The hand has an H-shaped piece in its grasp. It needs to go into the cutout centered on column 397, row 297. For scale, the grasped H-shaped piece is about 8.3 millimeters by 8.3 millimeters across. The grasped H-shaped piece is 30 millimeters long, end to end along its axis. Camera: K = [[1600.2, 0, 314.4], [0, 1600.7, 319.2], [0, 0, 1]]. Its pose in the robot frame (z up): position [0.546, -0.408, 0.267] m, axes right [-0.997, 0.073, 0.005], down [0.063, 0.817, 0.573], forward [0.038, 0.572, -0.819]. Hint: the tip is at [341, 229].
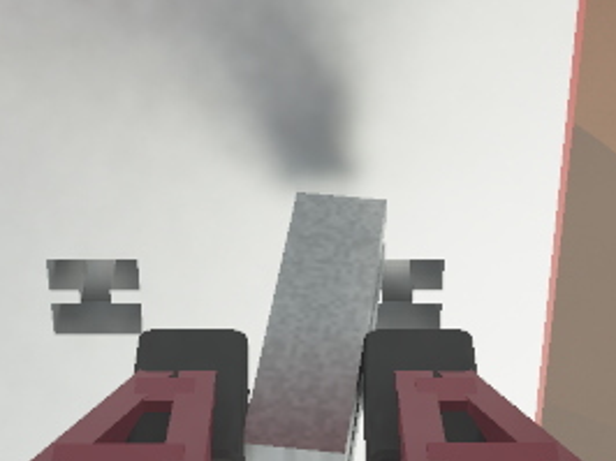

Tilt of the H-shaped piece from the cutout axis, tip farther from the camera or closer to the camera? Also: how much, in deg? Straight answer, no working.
10° closer
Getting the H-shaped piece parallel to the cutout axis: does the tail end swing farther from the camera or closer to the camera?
closer
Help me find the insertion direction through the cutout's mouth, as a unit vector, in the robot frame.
[0.00, 0.00, -1.00]
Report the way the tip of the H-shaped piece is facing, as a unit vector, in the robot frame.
[-0.16, -0.18, -0.97]
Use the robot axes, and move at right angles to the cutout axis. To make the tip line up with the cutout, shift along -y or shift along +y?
+y
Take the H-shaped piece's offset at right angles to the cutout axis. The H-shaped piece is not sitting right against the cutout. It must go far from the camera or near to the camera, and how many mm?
Far from the camera, by 12.3 mm.
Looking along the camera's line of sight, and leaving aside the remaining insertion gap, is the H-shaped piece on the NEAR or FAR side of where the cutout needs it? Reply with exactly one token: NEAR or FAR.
NEAR
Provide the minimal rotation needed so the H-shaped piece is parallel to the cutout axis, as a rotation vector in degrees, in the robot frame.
[10, -9, 0]
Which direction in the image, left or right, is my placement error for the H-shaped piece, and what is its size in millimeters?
Left, 5.0 mm
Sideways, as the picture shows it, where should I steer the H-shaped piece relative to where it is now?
Further right
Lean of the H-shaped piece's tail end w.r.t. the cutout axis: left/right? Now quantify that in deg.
9° left
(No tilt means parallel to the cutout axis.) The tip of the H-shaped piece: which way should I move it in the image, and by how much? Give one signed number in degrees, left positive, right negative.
9°
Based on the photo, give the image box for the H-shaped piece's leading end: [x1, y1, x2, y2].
[296, 193, 386, 264]
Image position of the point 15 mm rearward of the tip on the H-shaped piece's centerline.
[319, 346]
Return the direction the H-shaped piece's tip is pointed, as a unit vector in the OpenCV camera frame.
[0.14, -0.71, 0.69]
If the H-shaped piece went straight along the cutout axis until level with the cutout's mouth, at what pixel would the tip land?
[340, 195]
